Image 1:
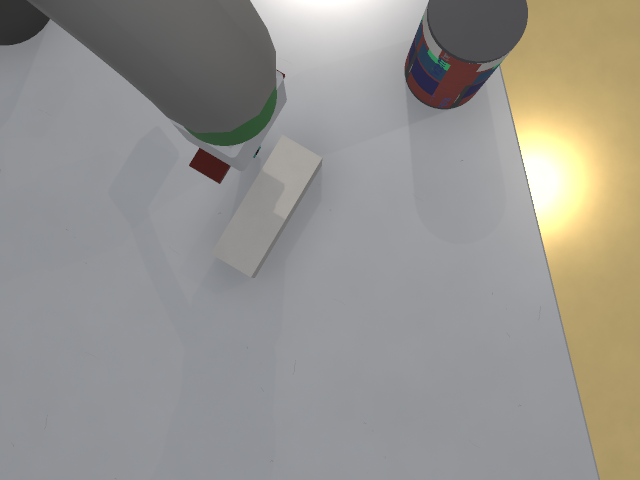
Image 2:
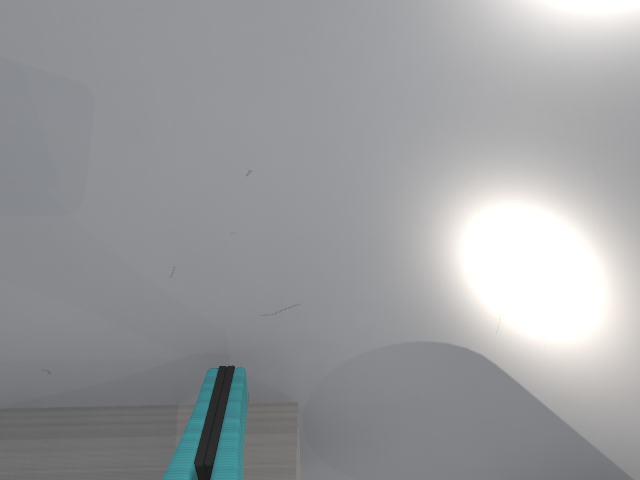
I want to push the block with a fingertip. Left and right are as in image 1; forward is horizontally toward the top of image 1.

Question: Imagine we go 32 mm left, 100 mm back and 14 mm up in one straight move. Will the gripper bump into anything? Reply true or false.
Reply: true
